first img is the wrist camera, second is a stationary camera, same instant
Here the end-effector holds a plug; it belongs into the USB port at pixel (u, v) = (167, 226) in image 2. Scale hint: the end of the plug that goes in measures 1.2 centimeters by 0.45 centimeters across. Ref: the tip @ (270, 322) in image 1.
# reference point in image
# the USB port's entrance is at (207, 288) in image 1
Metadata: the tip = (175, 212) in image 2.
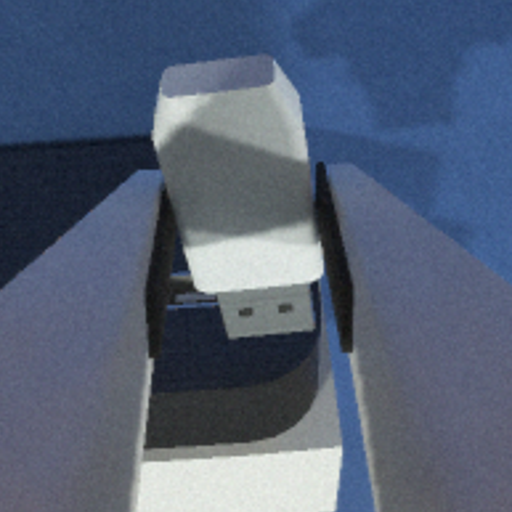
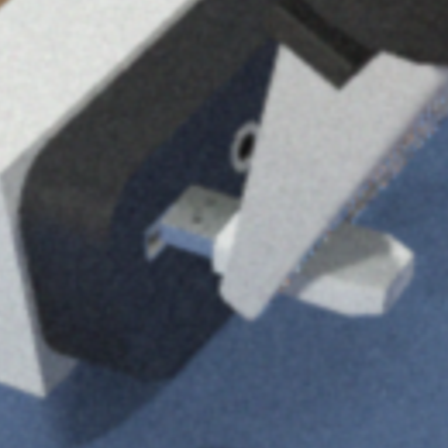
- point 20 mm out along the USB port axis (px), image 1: (198, 211)
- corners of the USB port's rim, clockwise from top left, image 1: (165, 276), (247, 270), (250, 299), (166, 305)
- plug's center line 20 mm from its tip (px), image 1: (250, 226)
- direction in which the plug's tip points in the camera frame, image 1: [0.16, 0.82, 0.56]
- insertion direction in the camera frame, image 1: [0.05, 0.75, 0.66]
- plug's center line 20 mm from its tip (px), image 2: (274, 244)
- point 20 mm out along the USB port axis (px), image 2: (257, 253)
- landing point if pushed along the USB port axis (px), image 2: (129, 198)
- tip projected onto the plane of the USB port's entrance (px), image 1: (271, 356)
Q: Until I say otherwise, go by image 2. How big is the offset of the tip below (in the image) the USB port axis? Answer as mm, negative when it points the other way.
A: -3
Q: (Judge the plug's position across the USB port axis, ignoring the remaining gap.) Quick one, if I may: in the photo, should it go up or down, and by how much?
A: Down, 3 mm
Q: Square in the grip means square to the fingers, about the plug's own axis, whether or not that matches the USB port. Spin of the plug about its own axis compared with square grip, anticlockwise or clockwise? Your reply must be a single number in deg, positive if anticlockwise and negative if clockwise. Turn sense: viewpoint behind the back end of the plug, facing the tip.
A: 0
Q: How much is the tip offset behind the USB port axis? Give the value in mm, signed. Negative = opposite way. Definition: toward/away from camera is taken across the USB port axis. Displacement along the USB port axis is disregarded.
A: -15
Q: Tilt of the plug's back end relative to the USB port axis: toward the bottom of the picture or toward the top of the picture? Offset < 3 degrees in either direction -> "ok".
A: ok
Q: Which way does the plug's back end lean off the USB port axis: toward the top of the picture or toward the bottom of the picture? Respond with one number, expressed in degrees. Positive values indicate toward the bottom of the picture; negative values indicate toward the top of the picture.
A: 1
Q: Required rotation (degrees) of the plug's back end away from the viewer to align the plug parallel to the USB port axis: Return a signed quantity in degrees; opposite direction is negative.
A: -9
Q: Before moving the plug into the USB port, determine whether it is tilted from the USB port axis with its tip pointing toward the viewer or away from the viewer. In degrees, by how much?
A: 9 degrees toward
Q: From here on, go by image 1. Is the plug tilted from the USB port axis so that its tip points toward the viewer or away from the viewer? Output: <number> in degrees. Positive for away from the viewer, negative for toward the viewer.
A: -7
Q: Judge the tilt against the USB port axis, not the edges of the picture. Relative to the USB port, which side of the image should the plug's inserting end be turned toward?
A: Left
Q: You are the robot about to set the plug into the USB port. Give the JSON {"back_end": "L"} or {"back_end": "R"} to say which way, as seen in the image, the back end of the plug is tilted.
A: {"back_end": "L"}
